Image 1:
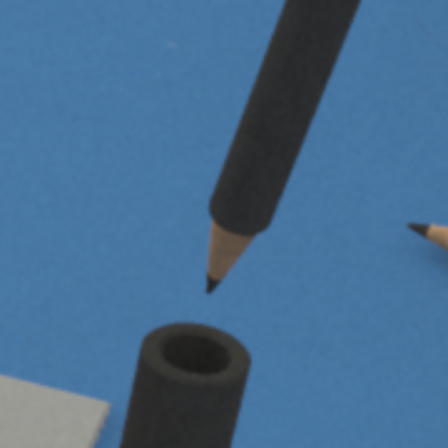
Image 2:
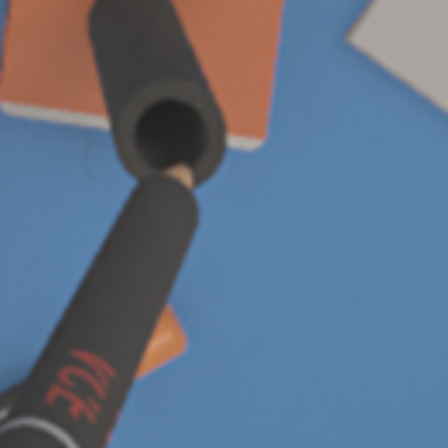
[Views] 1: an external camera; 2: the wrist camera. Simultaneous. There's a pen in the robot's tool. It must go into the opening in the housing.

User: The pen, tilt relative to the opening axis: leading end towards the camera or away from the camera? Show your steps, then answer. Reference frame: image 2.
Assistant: Leading end at (185, 166)
50 mm back along its center line: (95, 351)
If it were straight, that would be at (264, 393)
The difference has a component of 79.8 px towards the camera
At about 12.08 px/mm, that's 79.8 / 12.08 = 6.6 mm
Its back end leans asin(6.6 / 50) = 8° that way, so its leading end points away from the camera
Final answer: Away
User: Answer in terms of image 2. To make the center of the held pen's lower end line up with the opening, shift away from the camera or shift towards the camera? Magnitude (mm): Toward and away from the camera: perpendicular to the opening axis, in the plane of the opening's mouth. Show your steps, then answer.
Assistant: Image 2: leading end at (185, 166), opening at (171, 137)
Image 1: leading end at (208, 292), opening at (196, 351)
Let g be the gap along the axis, d the offset away from image 2's camera, and s the offset to the right in image 2
s ≈ 0.5 mm
In image 2 it looks 3.4 mm out along the axis: 0.35 g + 0.94 d = 3.4
In image 1 it looks 7.4 mm out along the axis: 0.83 g + 0.42 d + 0.36 s = 7.4
Solving: g = 8.5 mm, d = 0.5 mm
Final answer: 0.5 mm towards
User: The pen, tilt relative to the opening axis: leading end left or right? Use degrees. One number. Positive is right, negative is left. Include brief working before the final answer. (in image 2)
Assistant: Leading end at (185, 166)
50 mm back along its center line: (95, 351)
If it were straight, that would be at (264, 393)
The difference has a component of 148.0 px left
At about 11.88 px/mm, that's 148.0 / 11.88 = 12.5 mm
Its back end leans asin(12.5 / 50) = 14° that way, so its leading end points right
Final answer: 14
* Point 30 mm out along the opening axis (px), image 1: (243, 143)
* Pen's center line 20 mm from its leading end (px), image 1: (251, 183)
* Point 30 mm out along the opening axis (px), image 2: (207, 244)
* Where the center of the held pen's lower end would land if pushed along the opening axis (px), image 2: (176, 139)
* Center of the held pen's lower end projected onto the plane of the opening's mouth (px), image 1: (196, 348)
